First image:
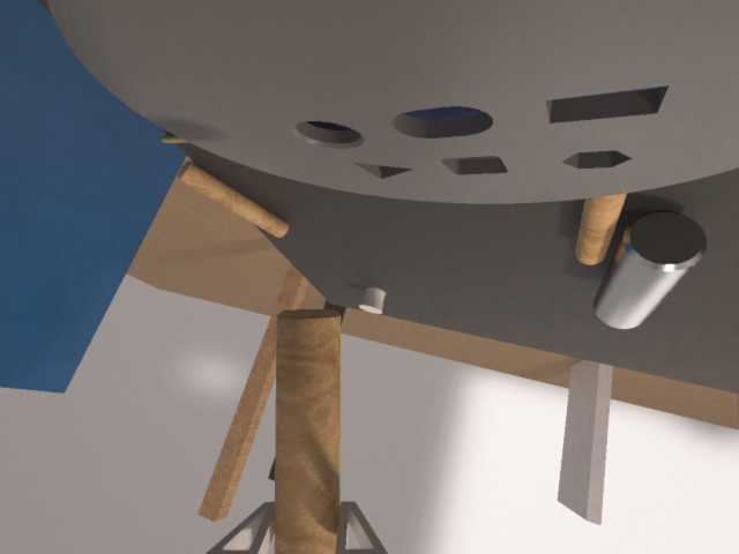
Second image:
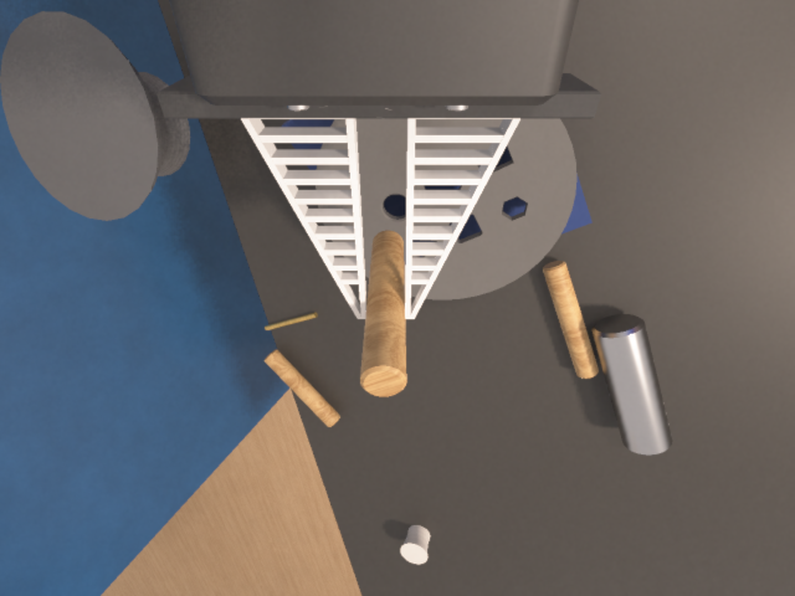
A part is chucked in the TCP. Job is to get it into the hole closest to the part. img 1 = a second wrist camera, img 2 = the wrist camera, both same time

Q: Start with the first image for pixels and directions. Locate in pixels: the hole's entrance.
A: (327, 136)
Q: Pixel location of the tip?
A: (309, 310)
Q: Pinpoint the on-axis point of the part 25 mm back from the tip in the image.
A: (308, 425)
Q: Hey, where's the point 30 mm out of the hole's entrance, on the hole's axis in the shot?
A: (315, 265)
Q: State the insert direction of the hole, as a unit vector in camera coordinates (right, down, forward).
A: [0.10, -0.99, -0.01]
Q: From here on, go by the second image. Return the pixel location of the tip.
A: (388, 242)
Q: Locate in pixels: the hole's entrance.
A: (396, 207)
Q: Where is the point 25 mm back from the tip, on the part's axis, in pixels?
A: (386, 275)
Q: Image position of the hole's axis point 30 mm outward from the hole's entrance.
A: (390, 238)
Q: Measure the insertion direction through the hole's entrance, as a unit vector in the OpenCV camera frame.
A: [0.10, -0.65, 0.75]
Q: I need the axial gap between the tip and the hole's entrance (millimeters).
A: 40
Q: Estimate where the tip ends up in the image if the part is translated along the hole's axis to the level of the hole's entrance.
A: (396, 200)
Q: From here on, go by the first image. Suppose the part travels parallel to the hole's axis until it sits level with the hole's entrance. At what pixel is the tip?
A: (327, 129)
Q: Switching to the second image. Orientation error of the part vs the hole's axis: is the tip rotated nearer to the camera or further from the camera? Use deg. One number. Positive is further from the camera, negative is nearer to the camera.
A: 3
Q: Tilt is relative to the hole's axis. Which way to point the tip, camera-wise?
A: Toward the camera.
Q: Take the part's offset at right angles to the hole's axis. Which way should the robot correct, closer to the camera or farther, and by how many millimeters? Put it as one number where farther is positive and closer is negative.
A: +4 mm
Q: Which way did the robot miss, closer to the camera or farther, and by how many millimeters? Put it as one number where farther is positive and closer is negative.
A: -4 mm
